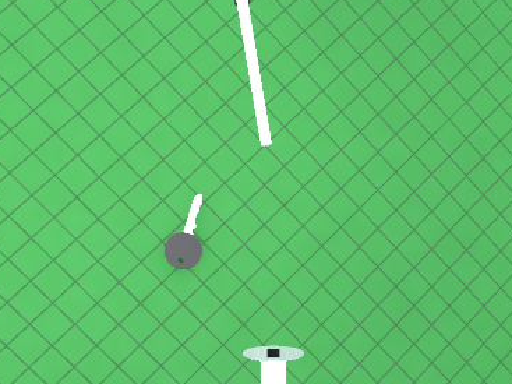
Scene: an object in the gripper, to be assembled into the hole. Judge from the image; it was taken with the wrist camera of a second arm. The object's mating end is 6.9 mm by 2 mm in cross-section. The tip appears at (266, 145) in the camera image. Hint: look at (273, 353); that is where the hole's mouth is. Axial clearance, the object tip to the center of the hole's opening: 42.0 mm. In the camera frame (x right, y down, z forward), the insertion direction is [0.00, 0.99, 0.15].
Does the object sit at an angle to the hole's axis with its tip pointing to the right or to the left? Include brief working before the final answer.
Tip at (266, 145)
20 mm back along its center line: (248, 37)
If it were straight, that would be at (266, 35)
The difference has a component of 18.0 px to the left
At about 5.31 px/mm, that's 18.0 / 5.31 = 3.4 mm
Its back end leans asin(3.4 / 20) = 10° that way, so its tip points to the right
=> Right
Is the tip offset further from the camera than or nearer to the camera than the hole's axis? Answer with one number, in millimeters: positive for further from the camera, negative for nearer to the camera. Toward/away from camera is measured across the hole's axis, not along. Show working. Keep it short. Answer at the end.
Tip at (266, 145), hole at (273, 353)
Gap along the axis ≈ 42.0 mm
Pushed straight in, it lands at (266, 356)
Its miss has a component of 3.5 px nearer to the camera
Scale that way ≈ 1.22 px/mm
Offset = 3.5 / 1.22 = 2.9 mm
=> -2.9
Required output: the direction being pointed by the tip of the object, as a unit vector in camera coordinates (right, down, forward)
[0.17, 0.98, 0.14]
